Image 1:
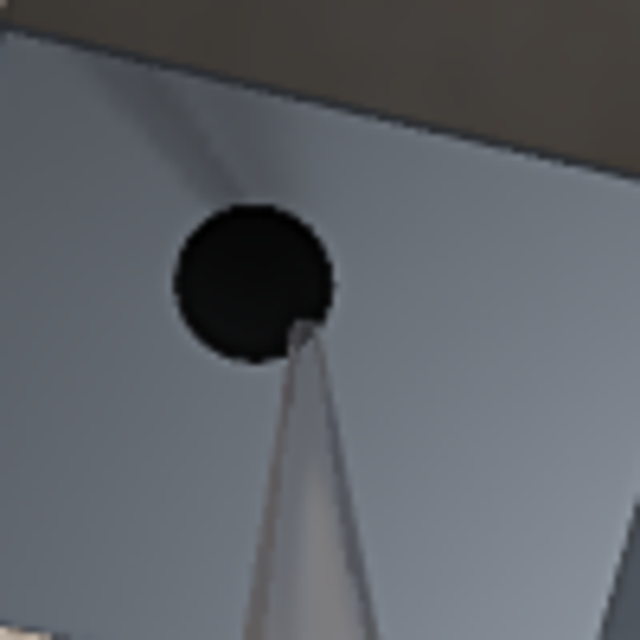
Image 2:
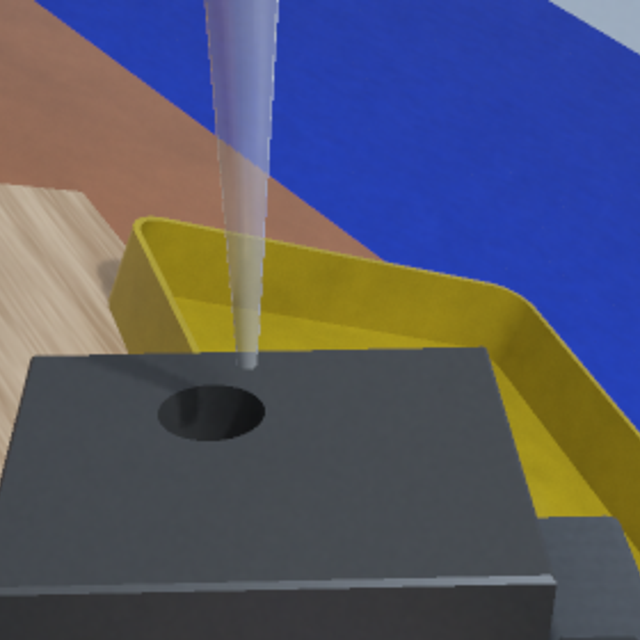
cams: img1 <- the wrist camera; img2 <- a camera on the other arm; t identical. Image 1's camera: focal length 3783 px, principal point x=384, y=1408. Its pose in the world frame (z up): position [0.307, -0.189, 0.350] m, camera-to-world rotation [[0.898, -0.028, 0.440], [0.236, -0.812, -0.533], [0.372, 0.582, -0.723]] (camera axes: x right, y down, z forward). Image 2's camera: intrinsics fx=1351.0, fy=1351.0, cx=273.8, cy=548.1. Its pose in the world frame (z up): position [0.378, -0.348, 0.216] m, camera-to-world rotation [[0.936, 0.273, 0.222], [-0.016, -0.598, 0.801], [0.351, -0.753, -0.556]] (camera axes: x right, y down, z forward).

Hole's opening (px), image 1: x=254, y=284
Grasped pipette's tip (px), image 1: x=306, y=334
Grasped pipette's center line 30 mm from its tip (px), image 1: x=309, y=557
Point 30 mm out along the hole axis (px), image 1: x=248, y=476
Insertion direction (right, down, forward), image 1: [-0.02, -0.56, 0.83]
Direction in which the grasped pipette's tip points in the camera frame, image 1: [-0.02, -0.59, 0.81]
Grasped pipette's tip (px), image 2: x=247, y=364
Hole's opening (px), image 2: x=211, y=412
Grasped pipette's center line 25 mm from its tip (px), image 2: x=242, y=49
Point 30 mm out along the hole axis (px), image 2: x=193, y=40
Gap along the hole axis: 4.8 mm
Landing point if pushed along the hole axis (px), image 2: x=248, y=415
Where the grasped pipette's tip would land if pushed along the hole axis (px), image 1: x=305, y=306
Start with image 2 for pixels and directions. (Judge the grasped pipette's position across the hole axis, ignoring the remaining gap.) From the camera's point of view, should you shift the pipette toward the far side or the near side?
The far side
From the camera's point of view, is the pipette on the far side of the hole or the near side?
The near side
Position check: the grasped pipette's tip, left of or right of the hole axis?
Right
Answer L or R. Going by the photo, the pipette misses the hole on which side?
R
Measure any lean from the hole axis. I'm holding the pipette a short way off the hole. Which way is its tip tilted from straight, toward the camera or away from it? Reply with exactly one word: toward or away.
away
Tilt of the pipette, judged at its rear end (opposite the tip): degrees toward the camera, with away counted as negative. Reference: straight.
2°
